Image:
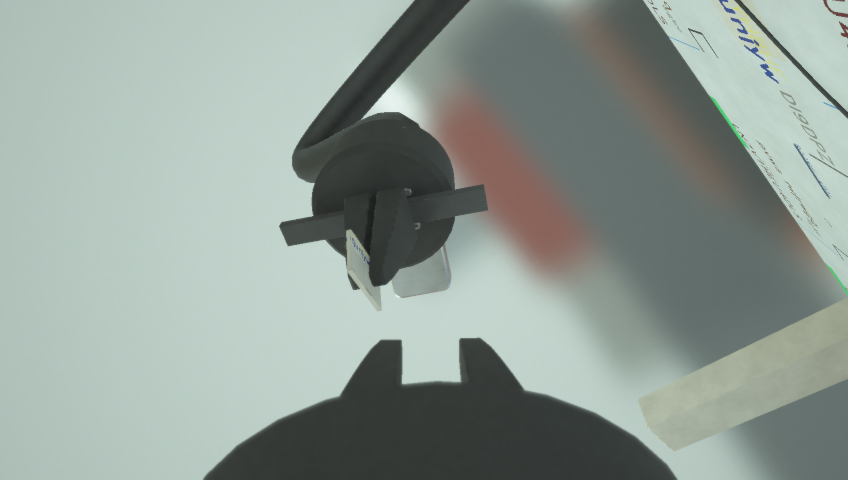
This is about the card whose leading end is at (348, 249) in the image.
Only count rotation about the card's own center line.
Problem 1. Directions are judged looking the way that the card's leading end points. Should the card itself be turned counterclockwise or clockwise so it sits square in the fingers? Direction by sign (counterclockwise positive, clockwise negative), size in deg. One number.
5.7

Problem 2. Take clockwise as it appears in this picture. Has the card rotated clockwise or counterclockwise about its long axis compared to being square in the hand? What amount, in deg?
5.7° counterclockwise

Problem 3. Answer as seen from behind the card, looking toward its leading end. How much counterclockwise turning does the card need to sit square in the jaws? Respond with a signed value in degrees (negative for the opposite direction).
5.7

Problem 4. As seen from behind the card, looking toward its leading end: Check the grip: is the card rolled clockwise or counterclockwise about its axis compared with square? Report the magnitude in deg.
5.7° clockwise
